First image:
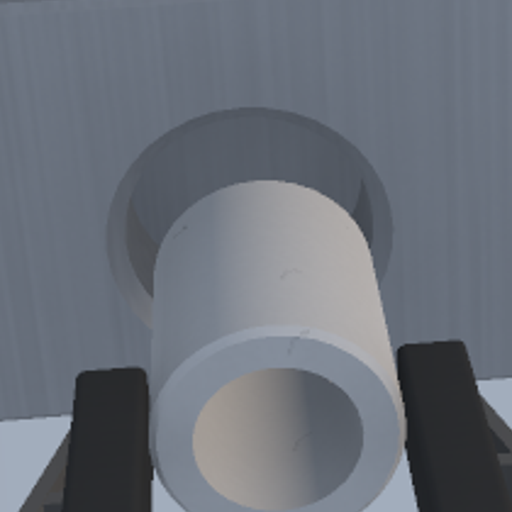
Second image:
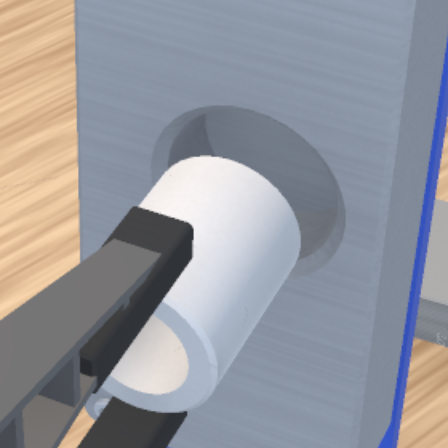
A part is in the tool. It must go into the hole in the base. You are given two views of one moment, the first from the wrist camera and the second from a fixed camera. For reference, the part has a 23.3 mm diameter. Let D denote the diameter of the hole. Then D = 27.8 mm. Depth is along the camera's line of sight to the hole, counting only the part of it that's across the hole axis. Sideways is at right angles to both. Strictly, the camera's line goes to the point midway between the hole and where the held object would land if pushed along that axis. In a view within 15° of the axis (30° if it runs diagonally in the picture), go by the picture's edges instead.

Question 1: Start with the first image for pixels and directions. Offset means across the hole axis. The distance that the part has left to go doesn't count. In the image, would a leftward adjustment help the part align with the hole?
Yes
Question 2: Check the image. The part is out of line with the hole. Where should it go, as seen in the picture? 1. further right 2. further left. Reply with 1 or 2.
2
